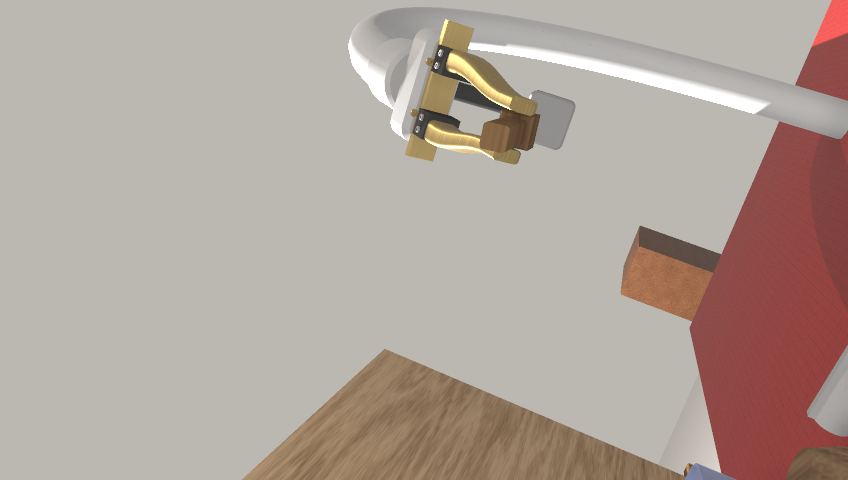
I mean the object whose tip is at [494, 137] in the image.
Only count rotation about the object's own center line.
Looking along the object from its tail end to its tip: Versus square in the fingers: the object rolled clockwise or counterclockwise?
clockwise
